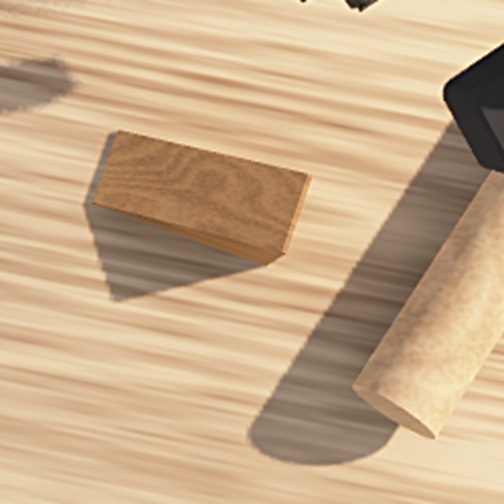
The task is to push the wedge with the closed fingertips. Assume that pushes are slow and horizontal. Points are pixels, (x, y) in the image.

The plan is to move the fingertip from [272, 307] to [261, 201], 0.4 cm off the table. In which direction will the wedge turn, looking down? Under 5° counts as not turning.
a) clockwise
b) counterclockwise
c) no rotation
b
